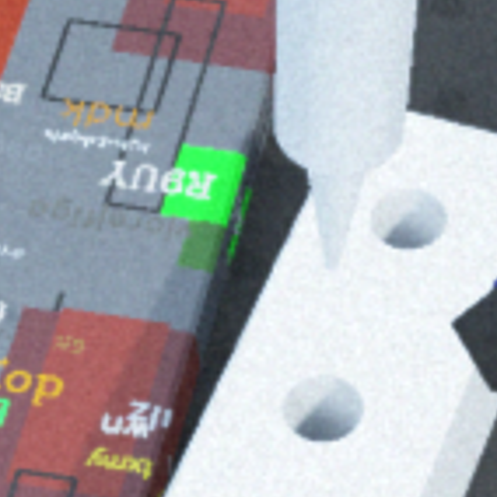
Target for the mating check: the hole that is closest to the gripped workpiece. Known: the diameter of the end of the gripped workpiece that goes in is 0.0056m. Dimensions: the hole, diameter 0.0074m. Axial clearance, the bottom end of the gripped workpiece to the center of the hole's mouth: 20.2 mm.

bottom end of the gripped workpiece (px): (331, 266)
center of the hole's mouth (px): (323, 408)
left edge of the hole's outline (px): (281, 410)
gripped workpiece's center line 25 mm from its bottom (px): (344, 40)
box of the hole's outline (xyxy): [281, 374, 364, 442]
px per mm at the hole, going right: 11.2
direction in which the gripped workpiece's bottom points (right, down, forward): [-0.04, 0.48, 0.88]
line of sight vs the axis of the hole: 35.3 deg
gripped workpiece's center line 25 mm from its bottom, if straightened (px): (320, 44)
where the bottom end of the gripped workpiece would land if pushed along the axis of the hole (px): (338, 410)
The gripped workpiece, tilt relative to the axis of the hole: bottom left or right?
left
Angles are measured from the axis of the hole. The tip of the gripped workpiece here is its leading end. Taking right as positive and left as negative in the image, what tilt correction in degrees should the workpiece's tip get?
4.0°
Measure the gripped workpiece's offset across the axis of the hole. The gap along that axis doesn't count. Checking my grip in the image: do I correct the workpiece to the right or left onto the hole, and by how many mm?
Left, 1.4 mm
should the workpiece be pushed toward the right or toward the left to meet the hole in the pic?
toward the left
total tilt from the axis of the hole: 4.1 deg
